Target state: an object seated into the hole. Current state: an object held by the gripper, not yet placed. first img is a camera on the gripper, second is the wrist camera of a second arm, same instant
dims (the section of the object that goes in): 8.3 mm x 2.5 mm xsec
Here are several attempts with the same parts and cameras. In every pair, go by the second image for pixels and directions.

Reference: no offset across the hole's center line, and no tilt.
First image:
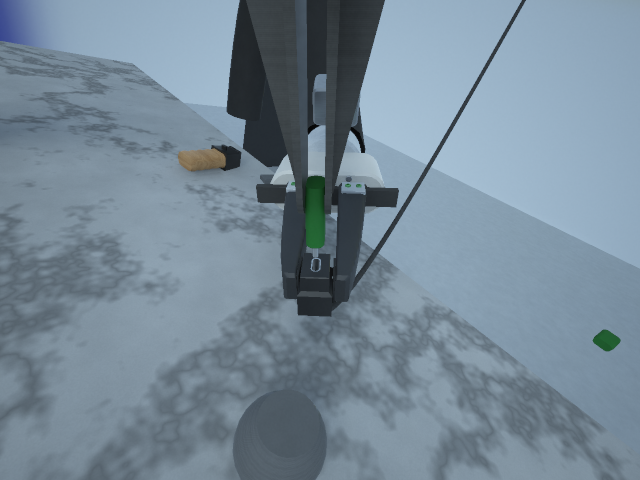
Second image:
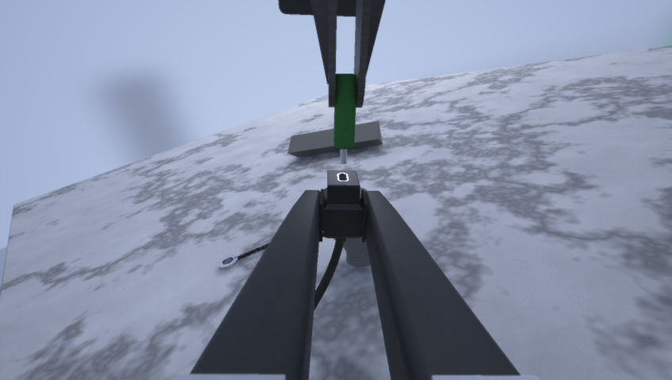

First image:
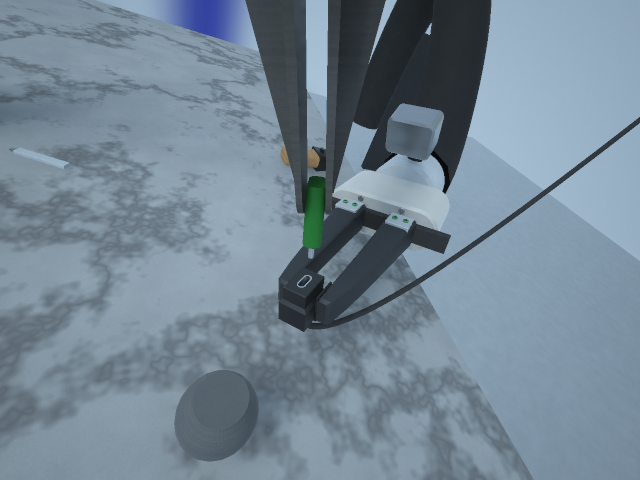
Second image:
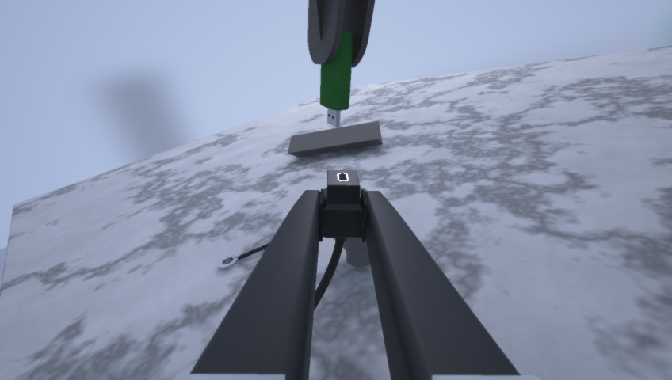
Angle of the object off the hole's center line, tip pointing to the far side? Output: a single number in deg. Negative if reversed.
3

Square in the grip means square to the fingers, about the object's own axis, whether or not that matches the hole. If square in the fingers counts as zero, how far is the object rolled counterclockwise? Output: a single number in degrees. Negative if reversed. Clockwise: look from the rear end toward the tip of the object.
0

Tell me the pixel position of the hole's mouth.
[342, 177]

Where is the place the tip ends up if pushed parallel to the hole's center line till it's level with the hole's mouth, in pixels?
[332, 174]

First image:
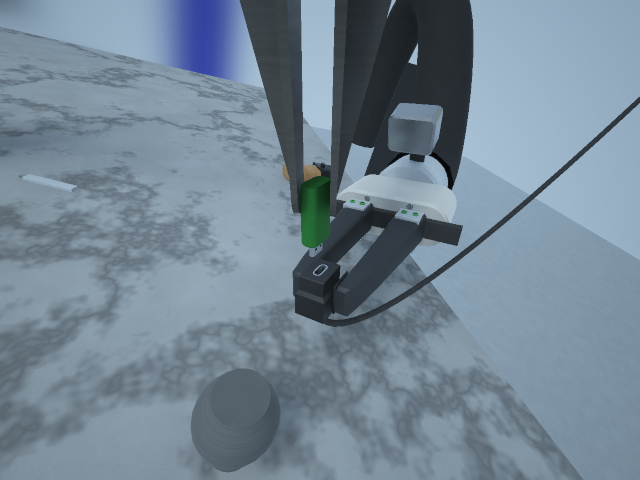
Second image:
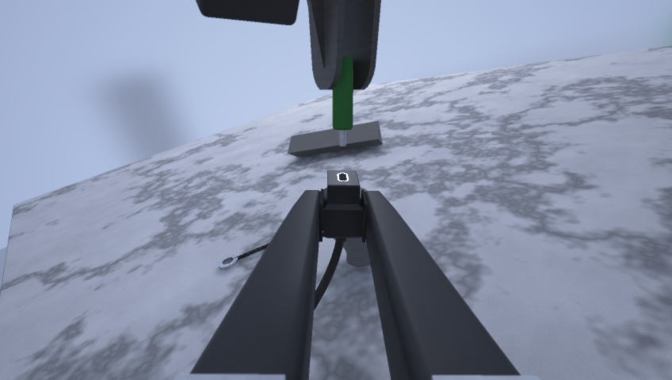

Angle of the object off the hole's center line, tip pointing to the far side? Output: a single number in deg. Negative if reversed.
-5

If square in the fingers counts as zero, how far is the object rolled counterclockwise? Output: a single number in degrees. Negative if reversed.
-30

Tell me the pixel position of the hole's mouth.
[342, 177]

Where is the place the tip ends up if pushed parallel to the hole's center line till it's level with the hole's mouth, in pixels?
[342, 173]

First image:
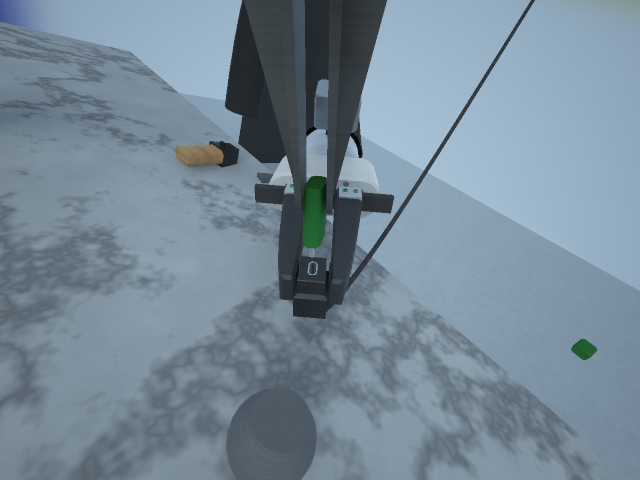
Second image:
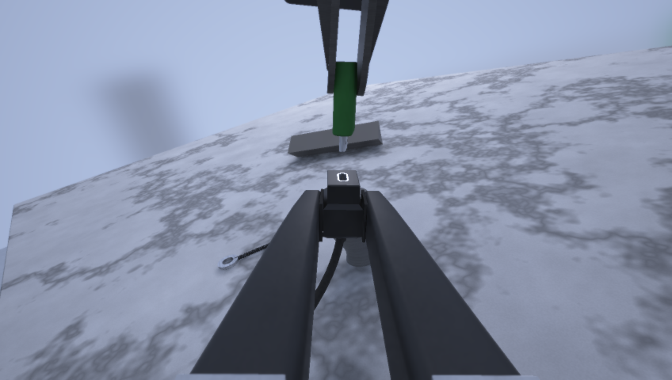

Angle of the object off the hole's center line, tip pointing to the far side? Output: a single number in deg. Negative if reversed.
0

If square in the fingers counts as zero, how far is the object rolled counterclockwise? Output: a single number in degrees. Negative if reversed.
-11

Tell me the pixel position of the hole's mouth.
[342, 177]

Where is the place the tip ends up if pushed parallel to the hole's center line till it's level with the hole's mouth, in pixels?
[342, 175]

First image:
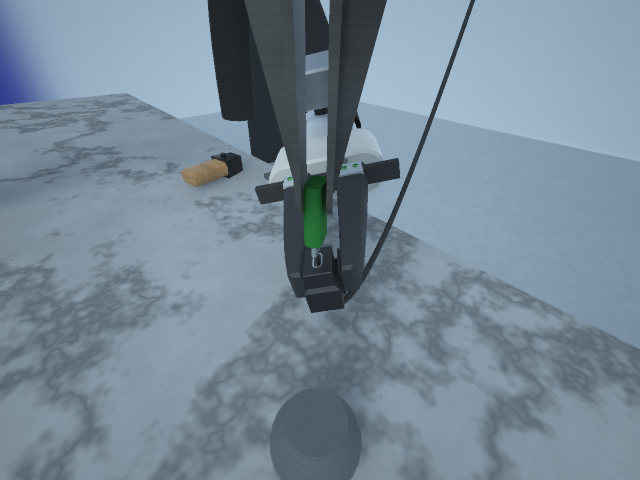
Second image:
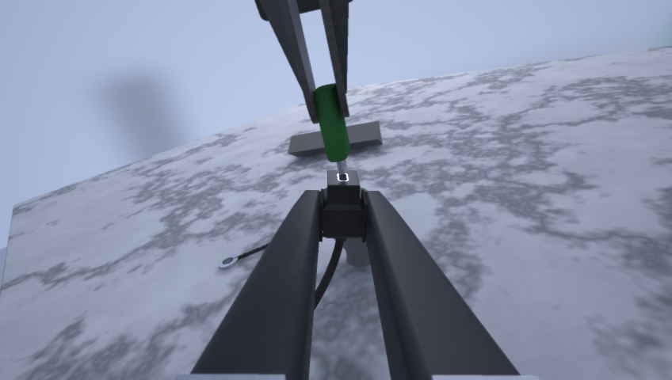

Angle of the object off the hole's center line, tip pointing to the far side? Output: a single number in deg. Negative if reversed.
4

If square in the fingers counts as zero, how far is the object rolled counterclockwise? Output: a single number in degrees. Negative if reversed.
-11

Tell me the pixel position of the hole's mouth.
[342, 177]

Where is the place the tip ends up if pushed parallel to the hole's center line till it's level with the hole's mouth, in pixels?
[342, 178]
